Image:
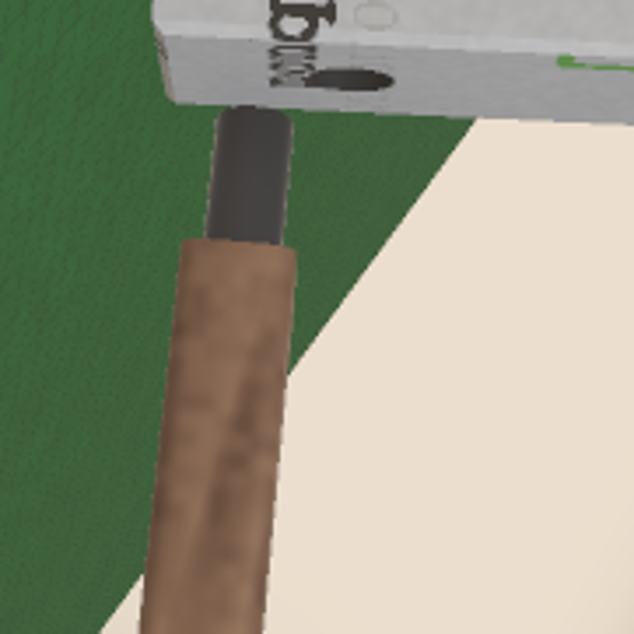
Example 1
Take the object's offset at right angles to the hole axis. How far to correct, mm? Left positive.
-5 mm
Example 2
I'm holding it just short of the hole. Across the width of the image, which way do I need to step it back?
To the right.
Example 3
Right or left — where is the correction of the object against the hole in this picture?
Right
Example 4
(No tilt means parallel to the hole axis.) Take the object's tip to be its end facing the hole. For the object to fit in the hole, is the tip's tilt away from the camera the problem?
Yes
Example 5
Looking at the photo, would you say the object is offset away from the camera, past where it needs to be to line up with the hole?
Yes
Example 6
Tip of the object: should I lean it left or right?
Left.
